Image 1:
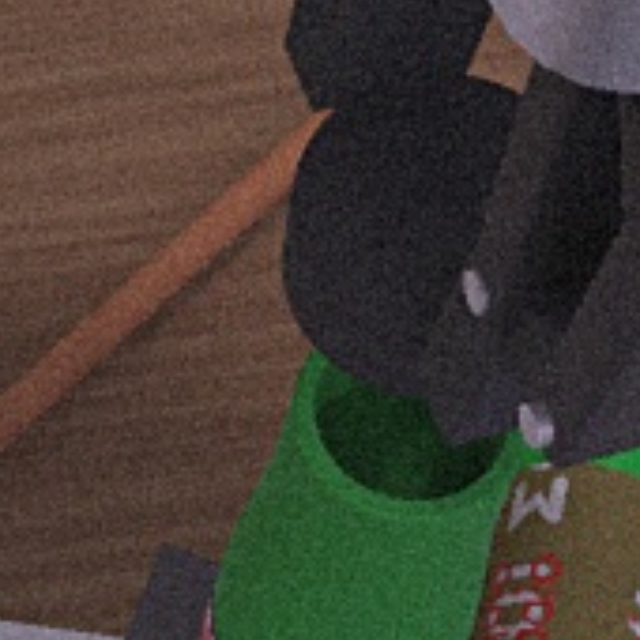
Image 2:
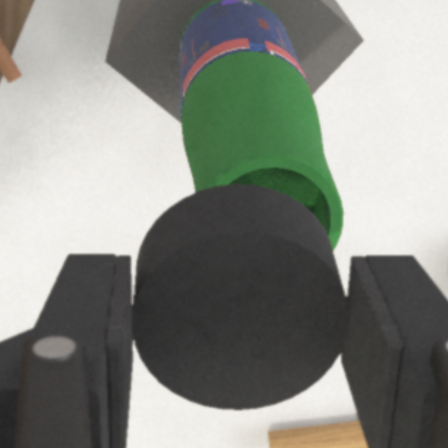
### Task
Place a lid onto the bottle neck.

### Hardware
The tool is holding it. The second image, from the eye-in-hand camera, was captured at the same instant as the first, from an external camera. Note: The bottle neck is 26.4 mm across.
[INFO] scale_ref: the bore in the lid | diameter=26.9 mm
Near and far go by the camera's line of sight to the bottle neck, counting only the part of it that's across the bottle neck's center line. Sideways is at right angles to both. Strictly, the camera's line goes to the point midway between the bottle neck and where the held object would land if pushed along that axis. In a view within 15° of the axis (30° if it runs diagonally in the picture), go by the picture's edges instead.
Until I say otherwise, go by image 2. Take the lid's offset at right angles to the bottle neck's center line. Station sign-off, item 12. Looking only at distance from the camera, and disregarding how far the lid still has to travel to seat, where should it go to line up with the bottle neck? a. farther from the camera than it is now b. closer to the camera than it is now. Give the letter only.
a

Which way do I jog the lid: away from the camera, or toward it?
away

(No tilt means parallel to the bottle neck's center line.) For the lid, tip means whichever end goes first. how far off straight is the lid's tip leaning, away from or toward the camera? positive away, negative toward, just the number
-3°

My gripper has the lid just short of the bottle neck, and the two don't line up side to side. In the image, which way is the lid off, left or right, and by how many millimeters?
Left, 7.1 mm

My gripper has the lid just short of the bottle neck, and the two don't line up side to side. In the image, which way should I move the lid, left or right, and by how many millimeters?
Right, 7.1 mm
